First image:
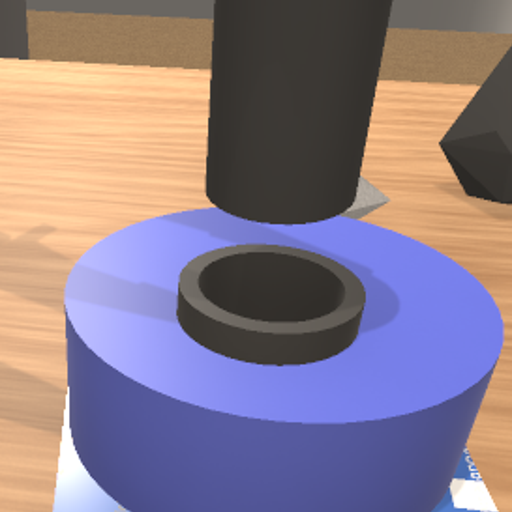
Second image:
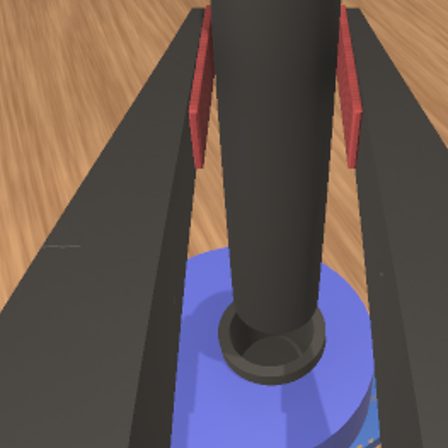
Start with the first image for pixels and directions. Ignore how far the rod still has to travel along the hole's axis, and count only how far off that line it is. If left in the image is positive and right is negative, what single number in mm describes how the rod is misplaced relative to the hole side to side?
+1 mm
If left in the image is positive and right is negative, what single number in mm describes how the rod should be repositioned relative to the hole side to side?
-1 mm
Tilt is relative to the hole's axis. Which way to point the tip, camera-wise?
Toward the camera.
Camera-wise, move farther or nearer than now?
Farther
